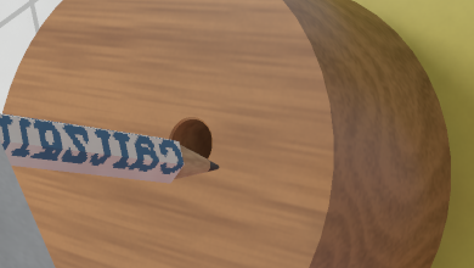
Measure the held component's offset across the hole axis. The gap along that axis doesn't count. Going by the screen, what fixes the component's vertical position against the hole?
Bring it higher

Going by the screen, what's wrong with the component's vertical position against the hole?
It's low

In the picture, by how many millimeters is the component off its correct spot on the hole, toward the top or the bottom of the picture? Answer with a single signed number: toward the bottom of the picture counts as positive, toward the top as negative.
+3.0 mm

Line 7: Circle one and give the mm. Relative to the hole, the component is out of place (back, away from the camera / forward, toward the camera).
Forward, toward the camera, 14.8 mm

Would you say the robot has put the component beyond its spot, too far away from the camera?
No
